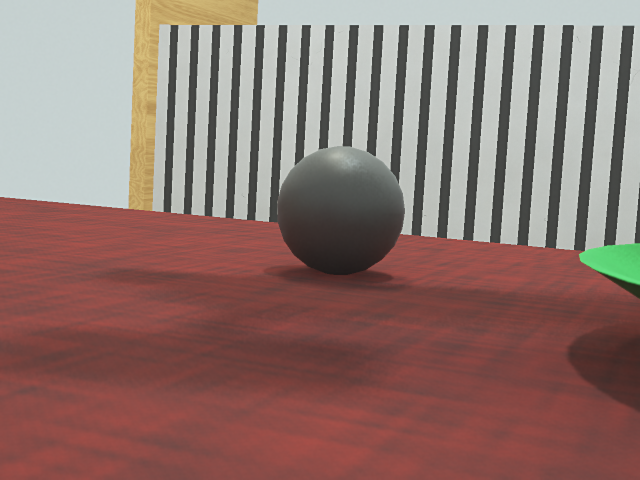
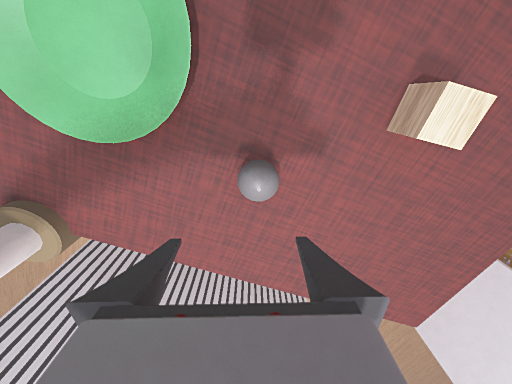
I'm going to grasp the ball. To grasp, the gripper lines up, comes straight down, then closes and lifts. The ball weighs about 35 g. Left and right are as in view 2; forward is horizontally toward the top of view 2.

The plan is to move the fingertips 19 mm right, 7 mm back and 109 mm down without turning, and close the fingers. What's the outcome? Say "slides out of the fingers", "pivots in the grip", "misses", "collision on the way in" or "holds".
holds

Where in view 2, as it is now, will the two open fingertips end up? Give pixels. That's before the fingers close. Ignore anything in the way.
[230, 183] and [293, 182]

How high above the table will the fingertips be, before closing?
27 mm
